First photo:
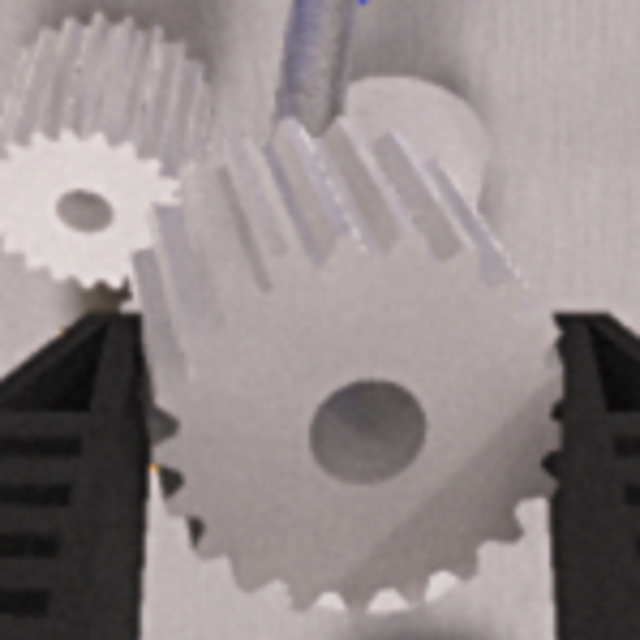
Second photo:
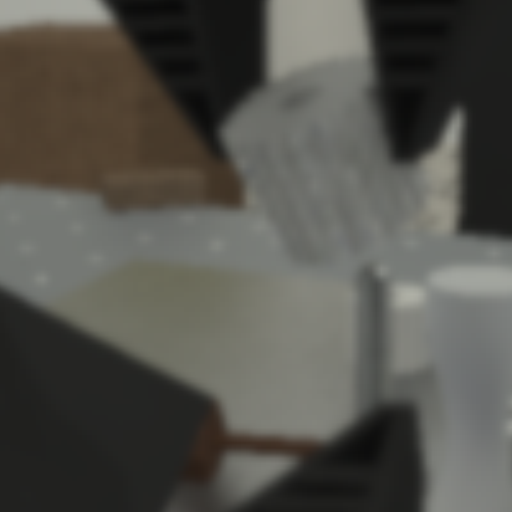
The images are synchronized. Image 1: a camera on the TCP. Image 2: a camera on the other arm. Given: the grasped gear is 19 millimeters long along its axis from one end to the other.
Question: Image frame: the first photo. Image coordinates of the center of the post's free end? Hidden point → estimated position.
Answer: [292, 239]
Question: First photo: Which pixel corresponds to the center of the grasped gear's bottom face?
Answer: [308, 292]
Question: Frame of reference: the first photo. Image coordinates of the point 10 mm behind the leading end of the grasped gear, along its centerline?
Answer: [337, 360]
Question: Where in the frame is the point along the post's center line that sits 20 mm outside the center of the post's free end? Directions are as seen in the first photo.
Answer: [260, 477]
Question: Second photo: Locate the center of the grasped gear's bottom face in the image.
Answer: [354, 216]
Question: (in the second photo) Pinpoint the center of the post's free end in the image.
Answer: [373, 264]
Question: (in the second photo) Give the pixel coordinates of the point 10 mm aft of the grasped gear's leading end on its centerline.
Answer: [326, 156]
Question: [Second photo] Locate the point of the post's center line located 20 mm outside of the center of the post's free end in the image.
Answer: [375, 124]
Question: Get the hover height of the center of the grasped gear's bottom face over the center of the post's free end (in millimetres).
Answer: 7.4
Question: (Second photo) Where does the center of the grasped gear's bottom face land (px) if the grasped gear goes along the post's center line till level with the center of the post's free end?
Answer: [354, 268]
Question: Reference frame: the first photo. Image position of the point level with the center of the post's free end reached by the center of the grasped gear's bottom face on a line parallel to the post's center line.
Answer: [318, 210]
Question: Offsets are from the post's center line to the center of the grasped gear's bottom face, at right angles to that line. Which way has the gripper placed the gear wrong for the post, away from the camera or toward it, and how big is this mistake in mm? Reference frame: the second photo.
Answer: Toward the camera, 1.8 mm.
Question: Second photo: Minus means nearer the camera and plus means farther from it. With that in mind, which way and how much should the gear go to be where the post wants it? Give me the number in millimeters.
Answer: +1.8 mm
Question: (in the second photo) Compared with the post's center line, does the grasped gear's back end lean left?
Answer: Yes
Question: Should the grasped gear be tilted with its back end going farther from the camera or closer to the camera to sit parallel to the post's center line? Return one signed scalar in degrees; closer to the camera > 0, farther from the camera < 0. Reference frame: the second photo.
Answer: -16
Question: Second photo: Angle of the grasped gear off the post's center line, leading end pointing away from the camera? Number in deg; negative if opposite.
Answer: 16
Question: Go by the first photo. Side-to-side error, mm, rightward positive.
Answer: 1.5 mm
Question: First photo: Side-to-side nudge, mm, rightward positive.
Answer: -1.5 mm
